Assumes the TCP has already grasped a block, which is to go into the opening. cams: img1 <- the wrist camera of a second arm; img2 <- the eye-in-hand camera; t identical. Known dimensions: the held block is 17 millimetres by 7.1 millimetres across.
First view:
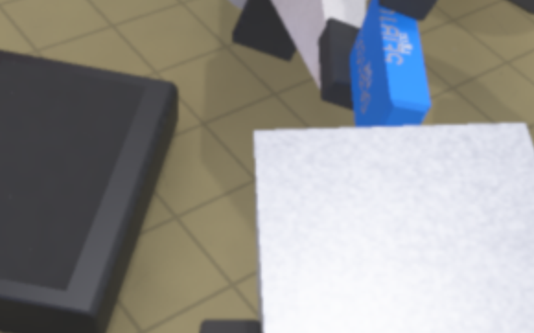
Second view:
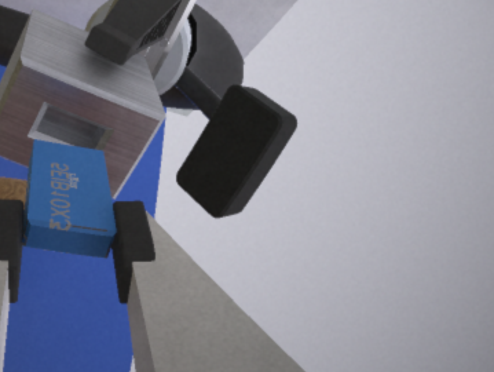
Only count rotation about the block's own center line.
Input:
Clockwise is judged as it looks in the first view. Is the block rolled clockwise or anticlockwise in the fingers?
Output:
anticlockwise
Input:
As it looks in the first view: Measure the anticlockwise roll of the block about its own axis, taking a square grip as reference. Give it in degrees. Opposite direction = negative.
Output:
10
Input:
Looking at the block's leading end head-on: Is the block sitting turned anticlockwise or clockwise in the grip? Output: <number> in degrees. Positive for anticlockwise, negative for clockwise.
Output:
10
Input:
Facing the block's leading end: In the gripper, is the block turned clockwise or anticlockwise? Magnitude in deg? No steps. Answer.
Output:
10° anticlockwise
